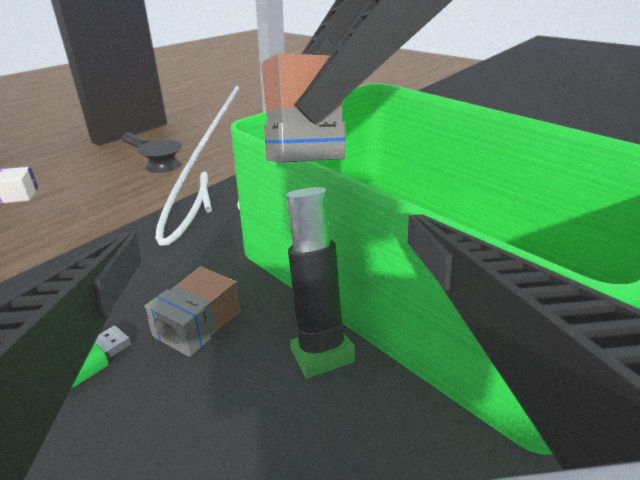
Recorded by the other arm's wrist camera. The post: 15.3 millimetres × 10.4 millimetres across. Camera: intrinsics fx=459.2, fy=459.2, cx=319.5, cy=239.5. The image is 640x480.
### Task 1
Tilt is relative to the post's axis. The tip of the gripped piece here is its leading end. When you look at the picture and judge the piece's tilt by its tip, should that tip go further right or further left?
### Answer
The tip should go further right.

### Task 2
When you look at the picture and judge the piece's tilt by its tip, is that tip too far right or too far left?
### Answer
The tip is too far left.

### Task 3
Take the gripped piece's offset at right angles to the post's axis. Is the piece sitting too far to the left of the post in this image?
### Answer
No

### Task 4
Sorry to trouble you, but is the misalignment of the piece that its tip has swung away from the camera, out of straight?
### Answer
No

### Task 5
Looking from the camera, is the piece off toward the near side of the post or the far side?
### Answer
Near side

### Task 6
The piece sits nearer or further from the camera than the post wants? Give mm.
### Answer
Nearer, 2.7 mm.
